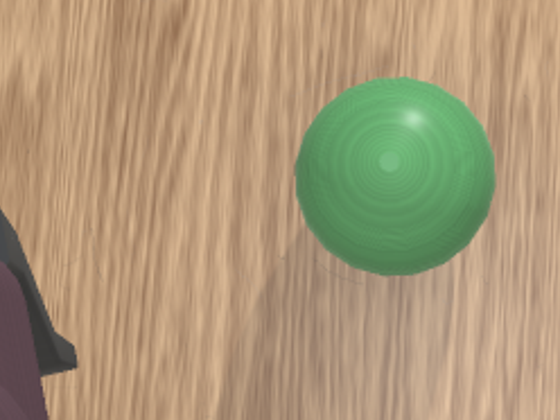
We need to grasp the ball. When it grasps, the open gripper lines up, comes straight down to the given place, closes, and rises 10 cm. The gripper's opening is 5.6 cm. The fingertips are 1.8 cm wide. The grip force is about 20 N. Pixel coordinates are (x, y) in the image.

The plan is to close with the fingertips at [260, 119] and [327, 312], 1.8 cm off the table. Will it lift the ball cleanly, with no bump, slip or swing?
No
